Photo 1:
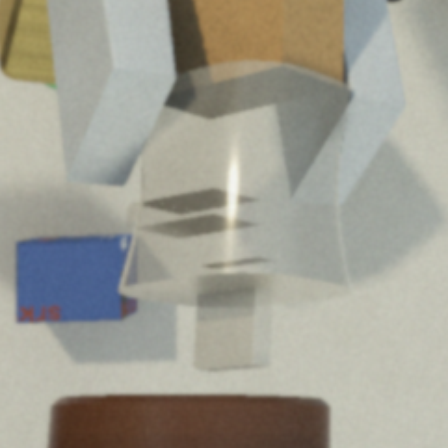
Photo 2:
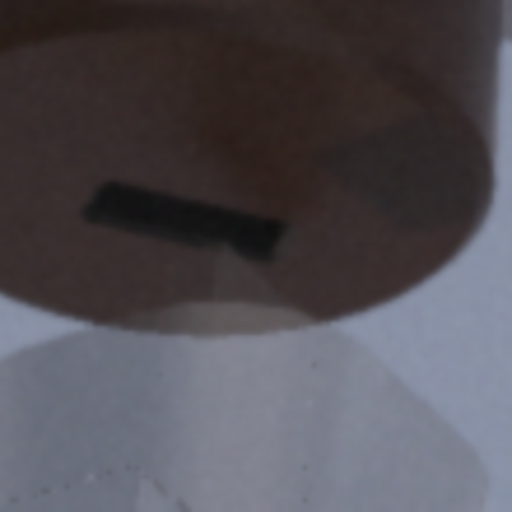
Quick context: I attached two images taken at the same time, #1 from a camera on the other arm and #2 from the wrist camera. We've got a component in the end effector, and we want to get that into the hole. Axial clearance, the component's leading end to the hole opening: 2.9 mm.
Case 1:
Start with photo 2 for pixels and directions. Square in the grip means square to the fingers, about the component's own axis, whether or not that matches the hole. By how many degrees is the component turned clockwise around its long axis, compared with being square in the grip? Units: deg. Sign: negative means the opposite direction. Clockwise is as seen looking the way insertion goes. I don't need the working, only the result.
-26
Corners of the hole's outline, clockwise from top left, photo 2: [108, 184], [294, 228], [269, 260], [84, 217]
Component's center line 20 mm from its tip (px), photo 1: [239, 178]
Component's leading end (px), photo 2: [245, 290]

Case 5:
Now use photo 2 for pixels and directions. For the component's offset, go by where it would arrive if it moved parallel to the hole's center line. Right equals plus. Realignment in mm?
-2.9 mm
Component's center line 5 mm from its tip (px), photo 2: [236, 390]
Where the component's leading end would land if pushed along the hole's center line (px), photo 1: [230, 398]

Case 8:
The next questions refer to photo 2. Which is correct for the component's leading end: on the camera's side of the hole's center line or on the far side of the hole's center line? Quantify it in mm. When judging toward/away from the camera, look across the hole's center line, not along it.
0.5 mm to the far side
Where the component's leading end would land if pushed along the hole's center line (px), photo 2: [251, 232]

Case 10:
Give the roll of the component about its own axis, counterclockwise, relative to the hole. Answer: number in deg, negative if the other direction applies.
-38

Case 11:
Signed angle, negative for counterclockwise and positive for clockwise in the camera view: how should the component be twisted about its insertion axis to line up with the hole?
-38°
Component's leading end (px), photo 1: [231, 368]
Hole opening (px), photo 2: [190, 223]
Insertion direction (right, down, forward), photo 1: [0.00, 0.94, -0.35]
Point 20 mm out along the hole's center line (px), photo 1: [210, 203]

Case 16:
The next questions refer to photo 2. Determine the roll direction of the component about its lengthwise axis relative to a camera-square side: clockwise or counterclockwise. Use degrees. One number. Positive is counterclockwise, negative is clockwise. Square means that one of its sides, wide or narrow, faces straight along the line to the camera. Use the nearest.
34
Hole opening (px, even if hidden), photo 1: [201, 398]

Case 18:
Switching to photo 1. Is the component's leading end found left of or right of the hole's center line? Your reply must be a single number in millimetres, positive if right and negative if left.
2.9

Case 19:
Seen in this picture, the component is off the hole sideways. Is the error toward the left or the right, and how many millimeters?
Toward the right, 2.9 mm
